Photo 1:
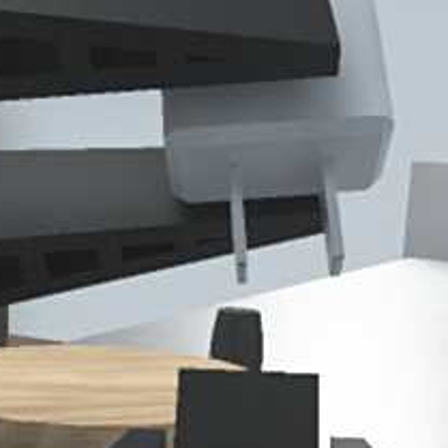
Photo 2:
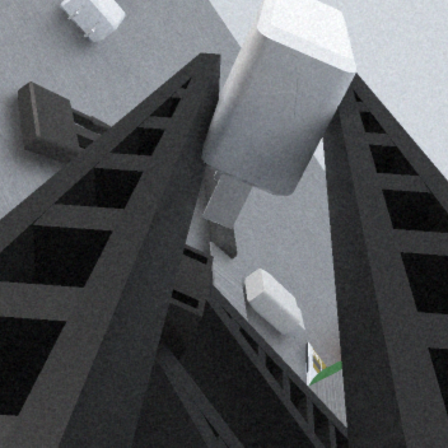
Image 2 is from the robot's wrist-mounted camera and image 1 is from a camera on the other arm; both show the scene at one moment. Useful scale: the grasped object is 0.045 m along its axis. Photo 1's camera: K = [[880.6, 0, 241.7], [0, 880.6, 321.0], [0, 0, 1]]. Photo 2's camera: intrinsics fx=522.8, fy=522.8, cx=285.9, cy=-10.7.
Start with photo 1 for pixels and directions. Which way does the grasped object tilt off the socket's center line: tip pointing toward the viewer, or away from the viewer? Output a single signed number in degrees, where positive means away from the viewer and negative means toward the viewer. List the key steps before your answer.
Tip at [289, 272]
20 mm back along its center line: [276, 143]
If it were straight, that would be at [293, 139]
The difference has a component of 3.2 px away from the viewer
At about 3.67 px/mm, that's 3.2 / 3.67 = 0.9 mm
Its tail end leans asin(0.9 / 20) = 3° that way, so its tip points toward the viewer
So: -3
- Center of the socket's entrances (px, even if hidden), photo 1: [249, 380]
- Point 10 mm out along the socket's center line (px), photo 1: [252, 306]
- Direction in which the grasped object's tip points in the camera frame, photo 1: [0.08, 0.93, -0.36]
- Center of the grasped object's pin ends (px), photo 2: [221, 201]
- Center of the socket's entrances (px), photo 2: [187, 275]
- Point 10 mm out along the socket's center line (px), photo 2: [208, 234]
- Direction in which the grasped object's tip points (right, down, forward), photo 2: [-0.41, 0.88, 0.24]
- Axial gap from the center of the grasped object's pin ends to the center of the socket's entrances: 15.0 mm
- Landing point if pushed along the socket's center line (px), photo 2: [191, 259]
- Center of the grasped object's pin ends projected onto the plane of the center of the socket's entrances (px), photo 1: [287, 381]
